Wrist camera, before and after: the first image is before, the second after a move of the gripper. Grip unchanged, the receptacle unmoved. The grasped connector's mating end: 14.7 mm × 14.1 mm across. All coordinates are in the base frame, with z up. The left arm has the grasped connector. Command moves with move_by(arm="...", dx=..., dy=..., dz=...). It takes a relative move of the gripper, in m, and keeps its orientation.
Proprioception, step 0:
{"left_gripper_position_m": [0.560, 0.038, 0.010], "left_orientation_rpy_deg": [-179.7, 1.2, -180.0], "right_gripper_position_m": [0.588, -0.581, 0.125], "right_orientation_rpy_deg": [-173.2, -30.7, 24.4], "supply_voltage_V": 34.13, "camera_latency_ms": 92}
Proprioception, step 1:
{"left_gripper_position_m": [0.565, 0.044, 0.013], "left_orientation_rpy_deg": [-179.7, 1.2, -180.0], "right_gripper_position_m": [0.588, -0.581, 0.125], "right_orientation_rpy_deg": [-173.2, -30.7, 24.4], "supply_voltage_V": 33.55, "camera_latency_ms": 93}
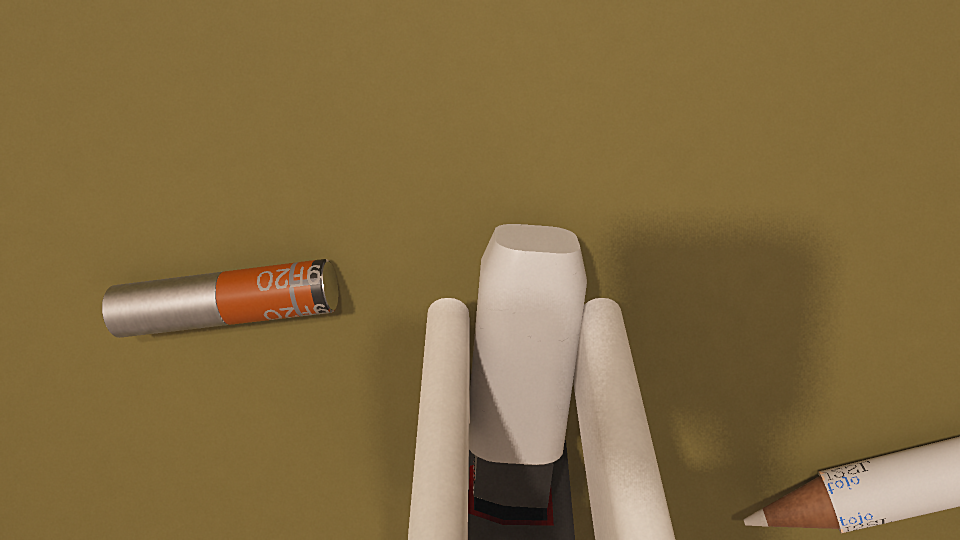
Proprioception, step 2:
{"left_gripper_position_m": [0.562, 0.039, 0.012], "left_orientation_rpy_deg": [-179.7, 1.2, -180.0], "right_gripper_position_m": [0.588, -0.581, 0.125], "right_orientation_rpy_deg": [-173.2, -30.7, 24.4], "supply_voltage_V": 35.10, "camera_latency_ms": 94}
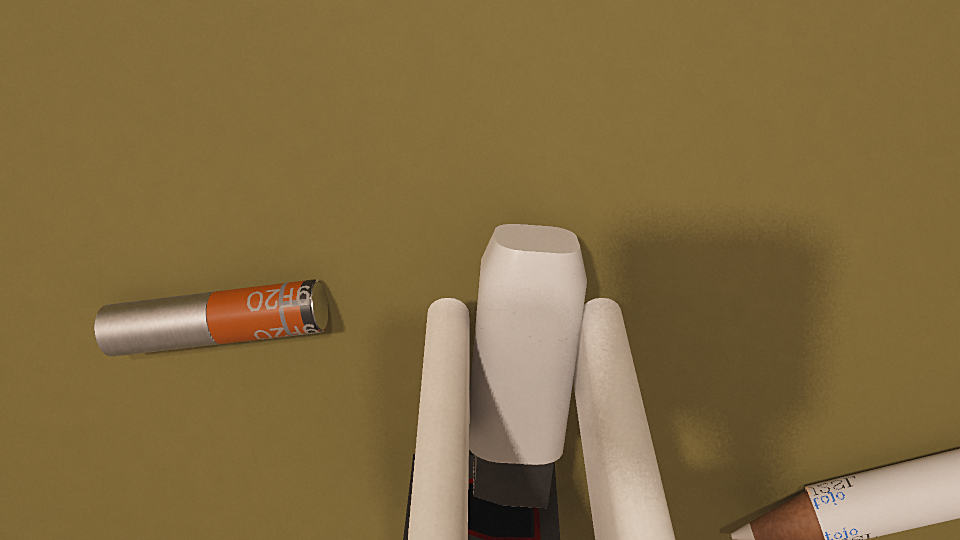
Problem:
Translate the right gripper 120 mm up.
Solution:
move_by(arm="right", dx=0.000, dy=0.000, dz=0.120)
